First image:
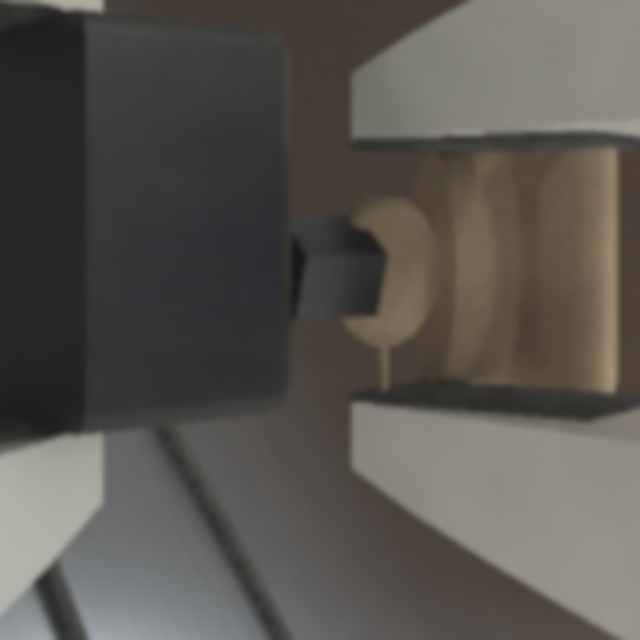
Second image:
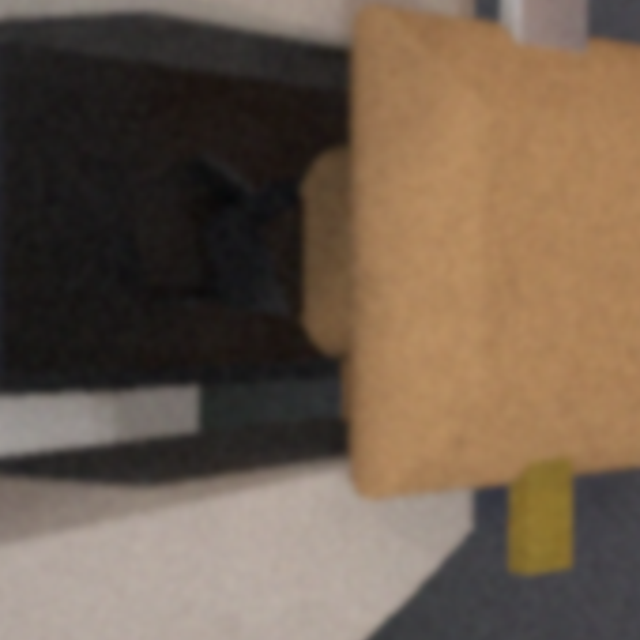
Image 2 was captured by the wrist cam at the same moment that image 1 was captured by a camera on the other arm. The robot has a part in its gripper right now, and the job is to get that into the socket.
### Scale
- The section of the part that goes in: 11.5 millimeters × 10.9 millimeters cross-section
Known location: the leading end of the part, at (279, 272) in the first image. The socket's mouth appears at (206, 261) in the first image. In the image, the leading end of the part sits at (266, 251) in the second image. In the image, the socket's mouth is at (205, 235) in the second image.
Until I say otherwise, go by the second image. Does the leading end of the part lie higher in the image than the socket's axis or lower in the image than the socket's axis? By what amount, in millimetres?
Lower, 1.4 mm

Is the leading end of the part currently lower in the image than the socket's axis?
Yes

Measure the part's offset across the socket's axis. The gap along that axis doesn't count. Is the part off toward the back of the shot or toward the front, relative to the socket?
Toward the back

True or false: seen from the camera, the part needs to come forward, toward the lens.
True

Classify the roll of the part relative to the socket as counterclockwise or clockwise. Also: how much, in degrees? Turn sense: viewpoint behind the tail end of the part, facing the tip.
0°

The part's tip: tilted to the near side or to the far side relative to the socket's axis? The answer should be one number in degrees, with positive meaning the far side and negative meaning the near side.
0
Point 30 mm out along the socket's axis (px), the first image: (447, 256)
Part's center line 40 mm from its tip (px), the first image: (561, 264)
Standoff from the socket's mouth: 8.6 mm
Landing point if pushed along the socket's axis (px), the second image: (213, 251)
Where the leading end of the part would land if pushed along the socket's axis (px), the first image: (203, 274)

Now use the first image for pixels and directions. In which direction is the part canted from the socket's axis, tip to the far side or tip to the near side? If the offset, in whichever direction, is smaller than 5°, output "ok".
ok

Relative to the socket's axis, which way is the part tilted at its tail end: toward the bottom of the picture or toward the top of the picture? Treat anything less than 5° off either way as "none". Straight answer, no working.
none
